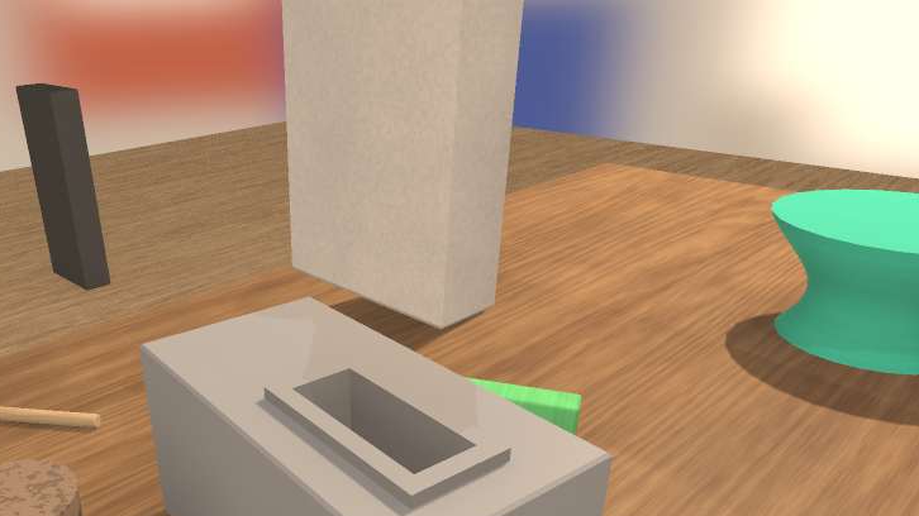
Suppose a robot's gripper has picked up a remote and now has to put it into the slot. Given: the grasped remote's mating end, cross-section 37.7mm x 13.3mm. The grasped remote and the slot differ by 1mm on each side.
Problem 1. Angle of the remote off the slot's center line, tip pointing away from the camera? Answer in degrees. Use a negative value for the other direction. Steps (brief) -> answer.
Tip at x=386, y=290
30 mm back along its center line: x=390, y=118
If it were straight, that would be at x=388, y=117
The difference has a component of 0.4 px towards the camera
At about 1.02 px/mm, that's 0.4 / 1.02 = 0.4 mm
Its tail end leans asin(0.4 / 30) = 1° that way, so its tip points away from the camera
Final answer: 1

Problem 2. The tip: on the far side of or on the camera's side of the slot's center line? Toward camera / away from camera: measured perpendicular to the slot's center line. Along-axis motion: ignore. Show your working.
Tip at x=386, y=290, slot at x=377, y=414
Gap along the axis ≈ 27.4 mm
Pushed straight in, it lands at x=385, y=420
Its miss has a component of 5.2 px towards the camera
Scale that way ≈ 2.6 px/mm
Offset = 5.2 / 2.6 = 2.0 mm
Final answer: Camera's side

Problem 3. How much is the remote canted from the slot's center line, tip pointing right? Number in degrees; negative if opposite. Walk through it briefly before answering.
Tip at x=386, y=290
30 mm back along its center line: x=390, y=118
If it were straight, that would be at x=388, y=117
The difference has a component of 2.8 px right
At about 6.18 px/mm, that's 2.8 / 6.18 = 0.5 mm
Its tail end leans asin(0.5 / 30) = 1° that way, so its tip points left
Final answer: -1

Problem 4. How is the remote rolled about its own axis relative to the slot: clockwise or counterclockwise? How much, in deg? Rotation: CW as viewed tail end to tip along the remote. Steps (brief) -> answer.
Across its tip, its midline runs from x=322, y=265 to x=462, y=319
Matched to the slot, that would run from x=330, y=263 to x=454, y=322
So it's rolled about 6° counterclockwise
Final answer: 6° counterclockwise
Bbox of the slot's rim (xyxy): [291, 368, 477, 474]
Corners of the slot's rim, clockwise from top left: x=291, y=388, x=349, y=368, x=477, y=445, x=414, y=474
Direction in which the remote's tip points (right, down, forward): [0.01, 0.88, 0.47]
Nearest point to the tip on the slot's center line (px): x=378, y=286
